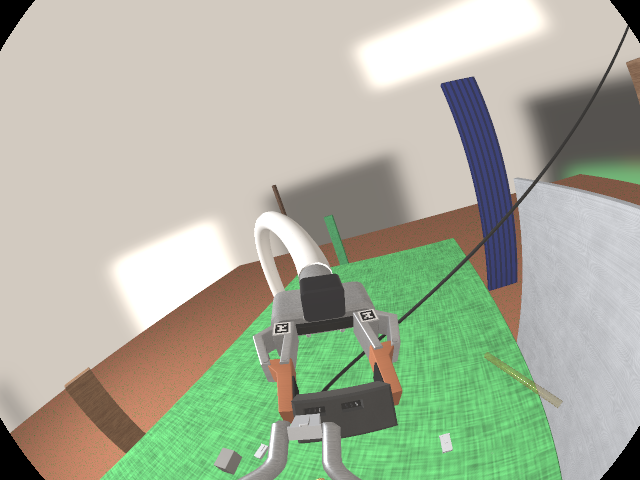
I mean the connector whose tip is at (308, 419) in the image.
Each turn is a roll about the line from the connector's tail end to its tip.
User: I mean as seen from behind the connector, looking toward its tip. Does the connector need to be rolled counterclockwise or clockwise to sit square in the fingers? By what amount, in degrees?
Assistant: clockwise, 7.5 deg
